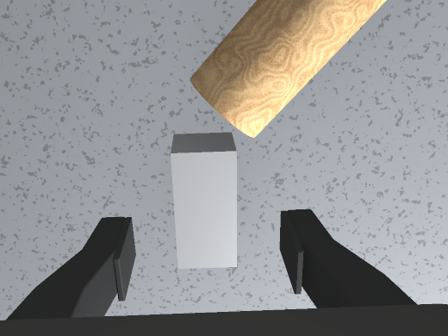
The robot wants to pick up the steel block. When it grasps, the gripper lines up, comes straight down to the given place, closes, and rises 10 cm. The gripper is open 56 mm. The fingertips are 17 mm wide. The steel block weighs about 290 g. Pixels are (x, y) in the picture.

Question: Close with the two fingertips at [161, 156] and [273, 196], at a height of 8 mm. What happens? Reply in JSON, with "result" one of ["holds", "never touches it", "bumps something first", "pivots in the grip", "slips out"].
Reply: {"result": "holds"}
